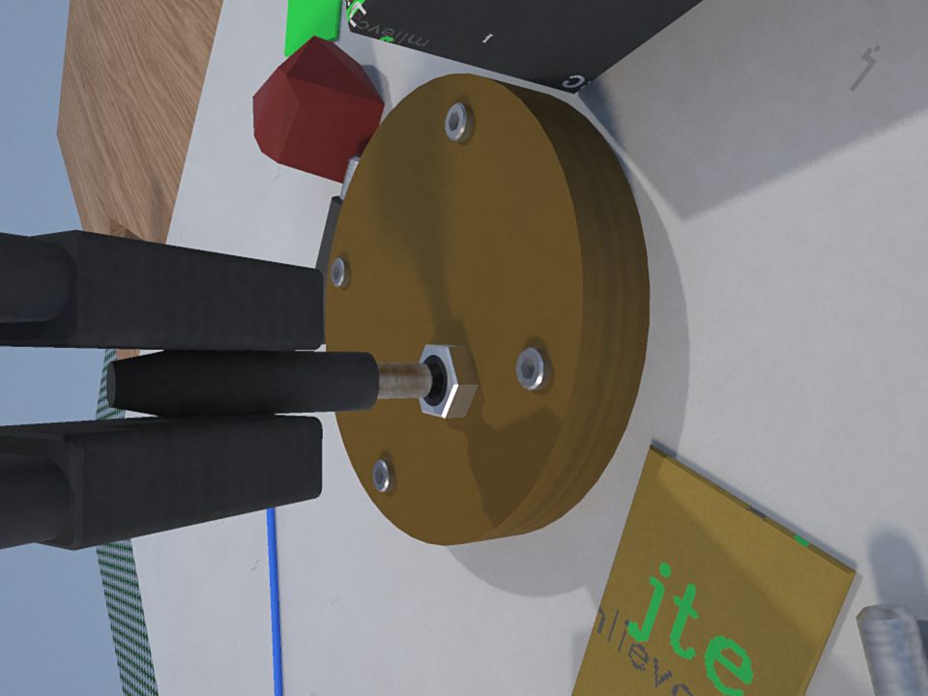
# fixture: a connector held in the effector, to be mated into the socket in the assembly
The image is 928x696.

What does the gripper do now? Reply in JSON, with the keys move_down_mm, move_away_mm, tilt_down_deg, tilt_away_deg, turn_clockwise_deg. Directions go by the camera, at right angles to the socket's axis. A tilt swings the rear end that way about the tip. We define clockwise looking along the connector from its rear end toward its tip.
{"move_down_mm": 0.1, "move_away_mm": 0.1, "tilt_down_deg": 0, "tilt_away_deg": 0, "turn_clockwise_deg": 0}
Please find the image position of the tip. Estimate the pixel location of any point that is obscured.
(426, 380)
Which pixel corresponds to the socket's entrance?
(433, 380)
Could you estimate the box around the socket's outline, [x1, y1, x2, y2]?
[423, 361, 443, 399]
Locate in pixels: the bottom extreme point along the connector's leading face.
(426, 392)
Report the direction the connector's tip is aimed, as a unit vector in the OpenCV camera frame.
[0.82, 0.01, 0.58]
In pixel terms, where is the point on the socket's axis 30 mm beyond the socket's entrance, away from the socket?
(251, 382)
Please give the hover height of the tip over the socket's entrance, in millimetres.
1
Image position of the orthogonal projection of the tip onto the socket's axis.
(426, 380)
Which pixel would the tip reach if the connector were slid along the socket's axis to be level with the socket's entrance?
(433, 380)
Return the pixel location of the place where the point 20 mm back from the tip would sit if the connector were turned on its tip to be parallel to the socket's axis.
(310, 381)
